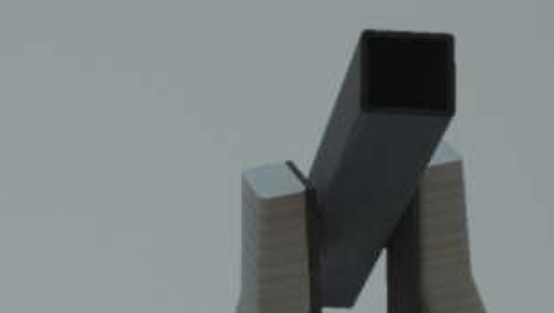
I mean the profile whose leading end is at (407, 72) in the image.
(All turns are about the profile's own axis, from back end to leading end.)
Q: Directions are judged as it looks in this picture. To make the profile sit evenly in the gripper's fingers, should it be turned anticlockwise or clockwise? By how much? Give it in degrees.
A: anticlockwise, 16°
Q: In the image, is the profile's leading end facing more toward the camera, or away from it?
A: toward
